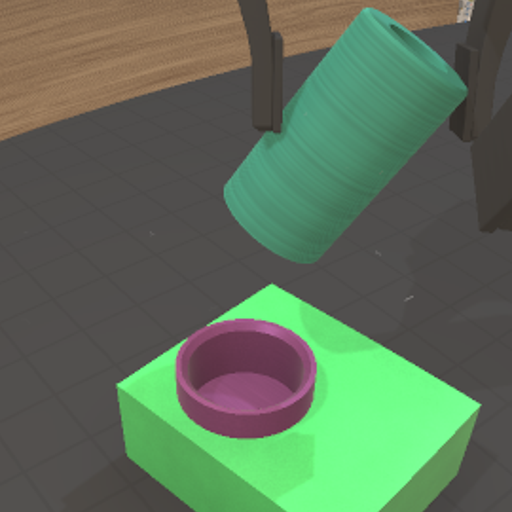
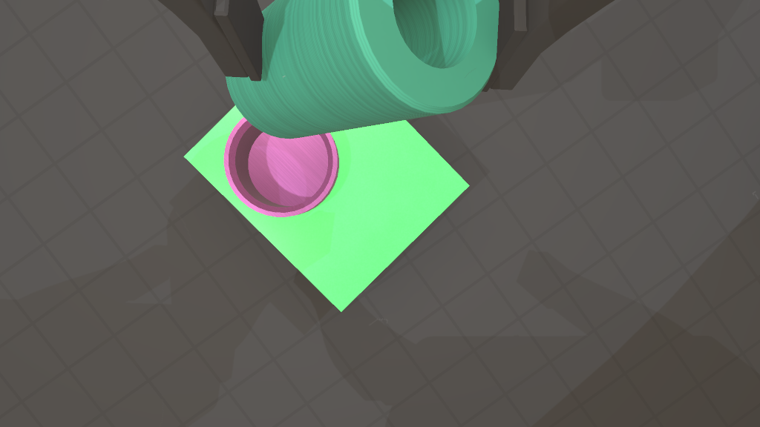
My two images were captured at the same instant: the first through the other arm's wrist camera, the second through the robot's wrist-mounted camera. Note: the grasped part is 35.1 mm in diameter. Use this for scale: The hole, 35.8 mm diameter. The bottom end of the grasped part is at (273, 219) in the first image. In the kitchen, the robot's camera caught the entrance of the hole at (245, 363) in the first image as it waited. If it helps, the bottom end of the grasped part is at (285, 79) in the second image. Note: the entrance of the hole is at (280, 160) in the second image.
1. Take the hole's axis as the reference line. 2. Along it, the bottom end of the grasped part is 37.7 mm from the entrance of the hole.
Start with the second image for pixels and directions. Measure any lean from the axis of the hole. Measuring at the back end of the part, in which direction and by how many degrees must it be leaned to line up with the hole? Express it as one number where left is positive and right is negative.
+33.1°
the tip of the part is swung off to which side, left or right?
left
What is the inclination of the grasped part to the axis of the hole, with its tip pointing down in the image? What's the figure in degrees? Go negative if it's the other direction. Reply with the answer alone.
-2.0
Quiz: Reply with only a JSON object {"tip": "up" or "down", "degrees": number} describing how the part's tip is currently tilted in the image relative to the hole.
{"tip": "up", "degrees": 2.0}
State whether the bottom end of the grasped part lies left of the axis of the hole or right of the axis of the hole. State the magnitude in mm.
8.7 mm right
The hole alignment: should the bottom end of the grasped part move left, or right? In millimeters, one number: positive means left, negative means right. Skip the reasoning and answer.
8.7
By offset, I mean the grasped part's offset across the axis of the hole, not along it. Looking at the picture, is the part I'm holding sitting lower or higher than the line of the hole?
higher
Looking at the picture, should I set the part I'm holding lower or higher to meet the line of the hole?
lower
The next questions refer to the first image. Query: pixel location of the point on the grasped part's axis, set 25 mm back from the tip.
(324, 158)
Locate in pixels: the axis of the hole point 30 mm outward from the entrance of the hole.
(247, 283)
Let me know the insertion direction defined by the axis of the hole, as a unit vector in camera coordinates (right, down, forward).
[0.03, 0.69, 0.72]
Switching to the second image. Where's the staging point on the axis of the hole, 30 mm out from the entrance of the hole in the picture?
(262, 153)
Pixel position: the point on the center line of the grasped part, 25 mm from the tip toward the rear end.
(325, 61)
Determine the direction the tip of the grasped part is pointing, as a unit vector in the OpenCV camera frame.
[-0.57, -0.07, 0.82]
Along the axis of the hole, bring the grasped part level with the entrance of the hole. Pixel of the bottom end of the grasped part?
(303, 104)
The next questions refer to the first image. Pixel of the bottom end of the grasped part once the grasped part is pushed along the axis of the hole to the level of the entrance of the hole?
(269, 318)
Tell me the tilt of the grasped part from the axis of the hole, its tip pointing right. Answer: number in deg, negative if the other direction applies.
-33.2
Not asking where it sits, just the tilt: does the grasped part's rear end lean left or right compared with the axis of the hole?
Right
